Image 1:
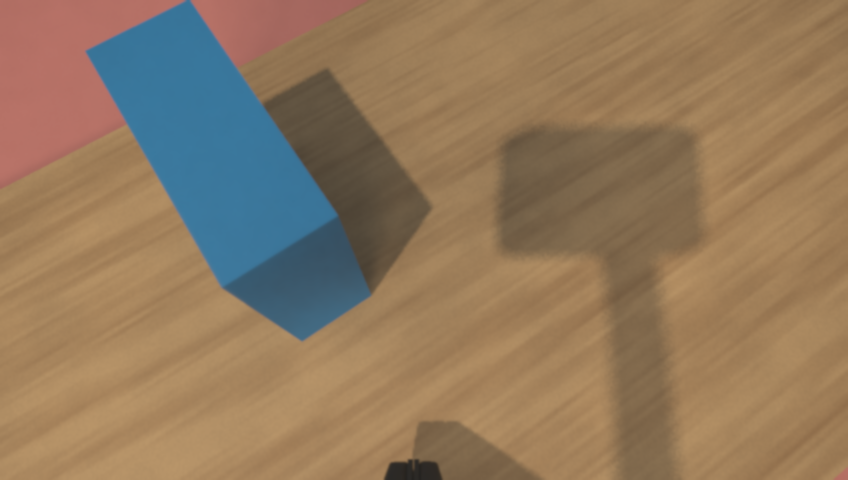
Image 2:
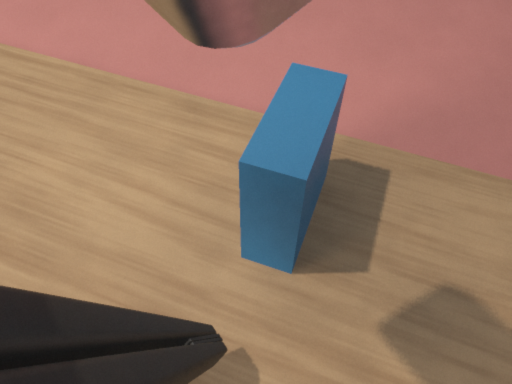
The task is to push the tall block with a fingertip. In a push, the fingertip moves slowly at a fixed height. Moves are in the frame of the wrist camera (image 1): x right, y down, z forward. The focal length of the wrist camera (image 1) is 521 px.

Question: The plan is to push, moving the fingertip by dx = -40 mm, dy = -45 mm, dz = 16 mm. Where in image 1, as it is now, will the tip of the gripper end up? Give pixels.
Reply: (269, 281)

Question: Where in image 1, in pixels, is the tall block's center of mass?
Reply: (253, 195)

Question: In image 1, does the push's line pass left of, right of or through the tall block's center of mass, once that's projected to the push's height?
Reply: Left of it

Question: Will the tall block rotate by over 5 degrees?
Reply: Yes.
